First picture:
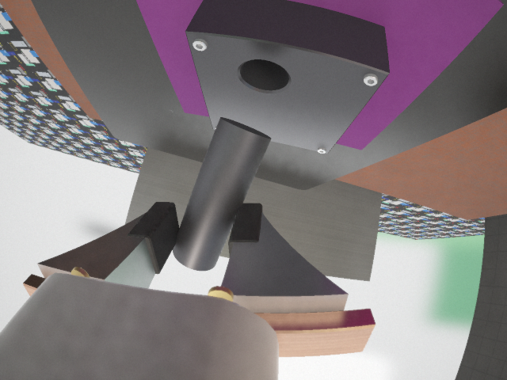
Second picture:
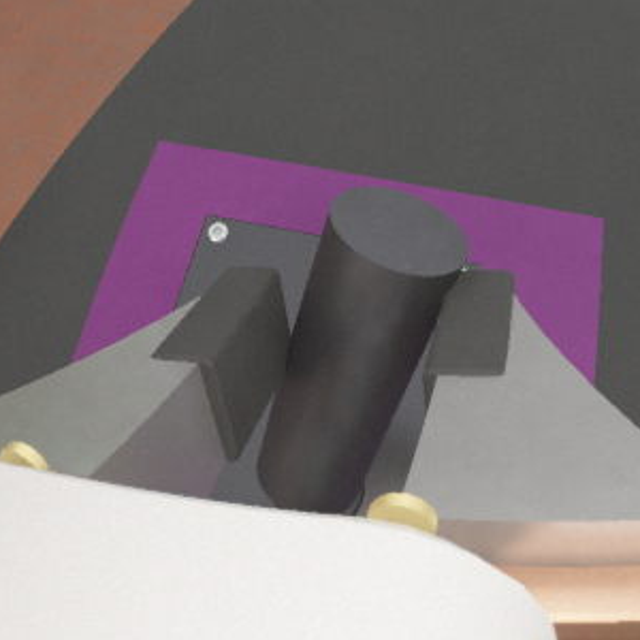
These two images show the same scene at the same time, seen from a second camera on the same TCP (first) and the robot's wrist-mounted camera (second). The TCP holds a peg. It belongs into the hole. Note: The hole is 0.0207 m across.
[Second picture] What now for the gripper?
Tilt the peg's tail end 15.3° left and 26.7° toward the bottom of the picture, pivoting on its tip. Move the peg 1.5 mm left and 1.4 mm toward the top of the picture. Then slide it straight in.
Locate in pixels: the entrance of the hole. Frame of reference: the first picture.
[263, 77]
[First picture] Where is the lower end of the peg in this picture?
[246, 127]
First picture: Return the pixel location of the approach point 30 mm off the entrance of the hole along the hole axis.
[247, 142]
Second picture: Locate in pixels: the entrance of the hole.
[315, 485]
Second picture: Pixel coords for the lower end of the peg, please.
[308, 474]
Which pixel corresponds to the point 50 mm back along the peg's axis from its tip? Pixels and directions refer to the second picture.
[381, 278]
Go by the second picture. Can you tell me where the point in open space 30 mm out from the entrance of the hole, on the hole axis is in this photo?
[298, 461]
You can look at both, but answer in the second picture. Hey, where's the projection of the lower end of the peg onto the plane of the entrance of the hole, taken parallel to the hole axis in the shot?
[321, 492]
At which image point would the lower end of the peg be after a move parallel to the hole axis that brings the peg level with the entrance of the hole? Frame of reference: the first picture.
[259, 75]
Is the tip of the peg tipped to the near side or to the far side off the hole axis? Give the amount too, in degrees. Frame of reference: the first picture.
Near side, 30.3°
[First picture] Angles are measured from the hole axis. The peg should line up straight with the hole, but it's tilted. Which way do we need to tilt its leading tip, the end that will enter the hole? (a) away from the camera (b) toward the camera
a
